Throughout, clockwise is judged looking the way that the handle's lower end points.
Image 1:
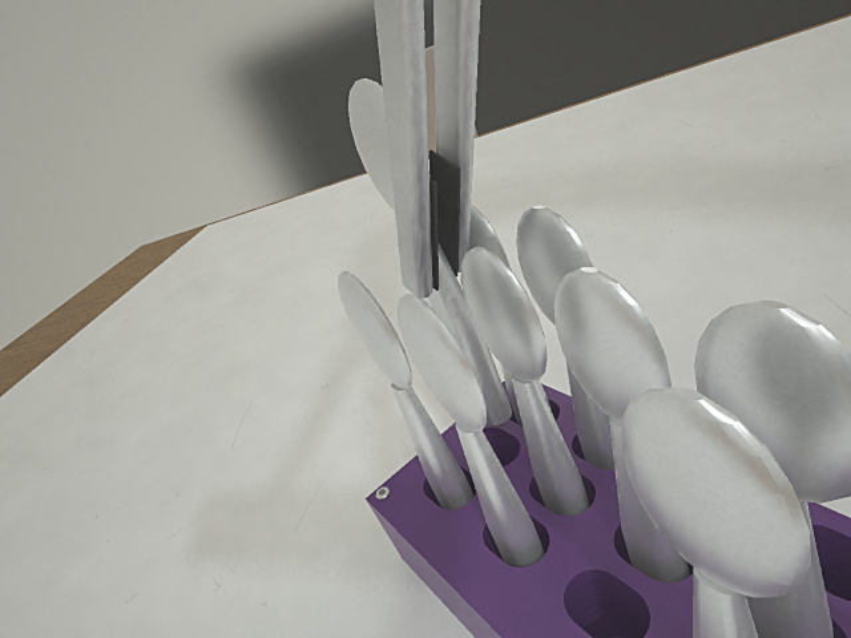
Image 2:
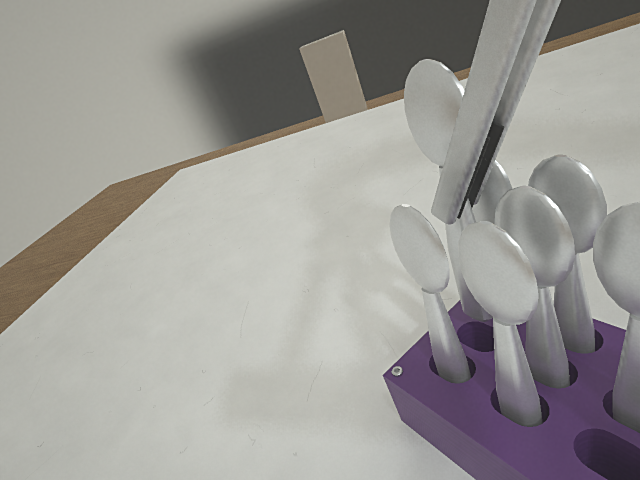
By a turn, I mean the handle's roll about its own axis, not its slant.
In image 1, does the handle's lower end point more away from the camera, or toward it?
Away

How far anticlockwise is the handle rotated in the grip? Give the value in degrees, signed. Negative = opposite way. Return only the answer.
7

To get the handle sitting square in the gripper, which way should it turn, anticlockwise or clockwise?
Clockwise
